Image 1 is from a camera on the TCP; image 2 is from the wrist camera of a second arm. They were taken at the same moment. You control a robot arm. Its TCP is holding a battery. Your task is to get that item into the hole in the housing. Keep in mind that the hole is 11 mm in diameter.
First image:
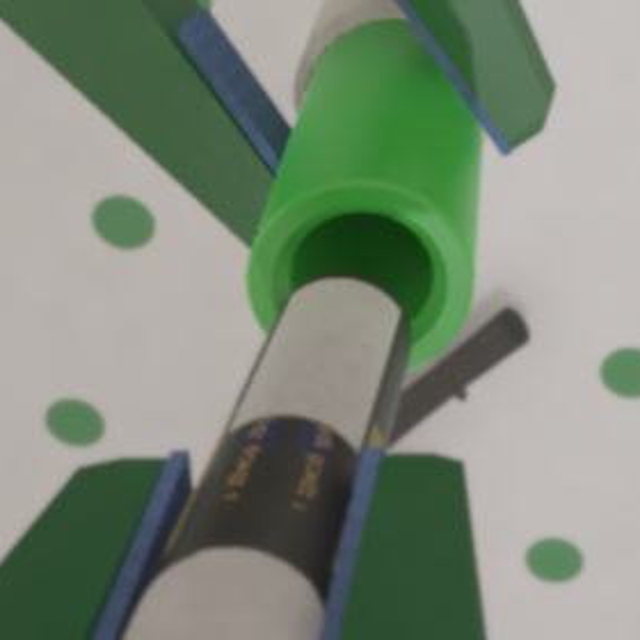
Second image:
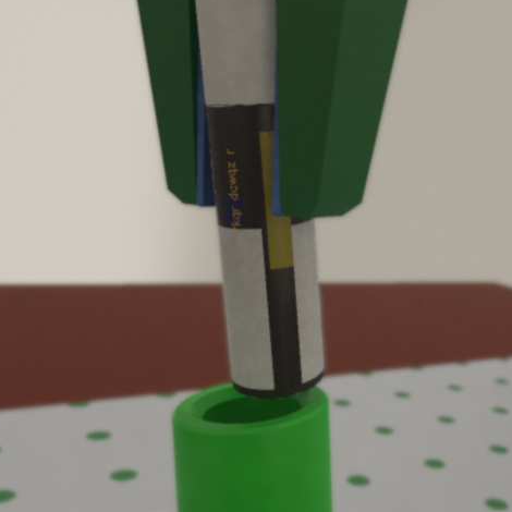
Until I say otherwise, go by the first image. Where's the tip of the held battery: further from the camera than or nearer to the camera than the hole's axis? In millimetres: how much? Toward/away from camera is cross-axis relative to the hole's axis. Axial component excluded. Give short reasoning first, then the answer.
The first image: leading end at (344,335), hole at (360,284)
The second image: leading end at (279,380), hole at (252,401)
Let g be the gap along the axis, d the offset away from the first image's camera, and s the offset to the right in the first image
s ≈ -0.4 mm
In the first image it looks 3.7 mm out along the axis: 0.54 g + 0.84 d = 3.7
In the second image it looks 2.0 mm out along the axis: 0.95 g + 0.15 d + 0.29 s = 2.0
Solving: g = 1.7 mm, d = 3.3 mm
So: further, 3.3 mm
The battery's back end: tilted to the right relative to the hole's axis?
no
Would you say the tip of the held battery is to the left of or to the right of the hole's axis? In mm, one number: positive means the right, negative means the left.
-0.4
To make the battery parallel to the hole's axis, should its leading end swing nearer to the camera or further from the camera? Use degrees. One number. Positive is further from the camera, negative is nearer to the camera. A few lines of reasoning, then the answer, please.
If it were straight, the battery would be seen about 35° from end-on
It's seen about 30° from end-on
Its back end leans 35 - 30 = 5° nearer to the camera, so its leading end points further from the camera
So: -5
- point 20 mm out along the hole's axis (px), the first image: (324,465)
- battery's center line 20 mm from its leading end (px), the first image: (283,500)
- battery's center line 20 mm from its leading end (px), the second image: (265,212)
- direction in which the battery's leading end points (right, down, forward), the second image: [0.02, 0.98, 0.21]
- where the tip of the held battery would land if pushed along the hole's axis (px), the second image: (279,395)
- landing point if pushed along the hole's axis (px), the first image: (347,321)
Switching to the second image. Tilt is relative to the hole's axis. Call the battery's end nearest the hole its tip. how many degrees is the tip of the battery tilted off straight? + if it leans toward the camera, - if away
-6°
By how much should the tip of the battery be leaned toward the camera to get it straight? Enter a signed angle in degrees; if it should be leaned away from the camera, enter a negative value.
6°
